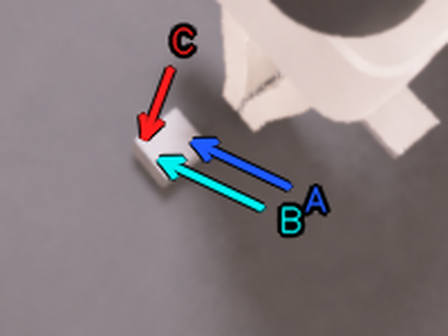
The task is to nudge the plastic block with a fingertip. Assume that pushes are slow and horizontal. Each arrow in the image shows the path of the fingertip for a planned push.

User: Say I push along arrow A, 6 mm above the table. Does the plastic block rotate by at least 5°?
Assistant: Yes

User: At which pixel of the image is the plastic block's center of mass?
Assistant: (169, 148)

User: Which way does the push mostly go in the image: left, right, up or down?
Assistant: left

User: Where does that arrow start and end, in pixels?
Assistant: From (287, 186) to (195, 142)
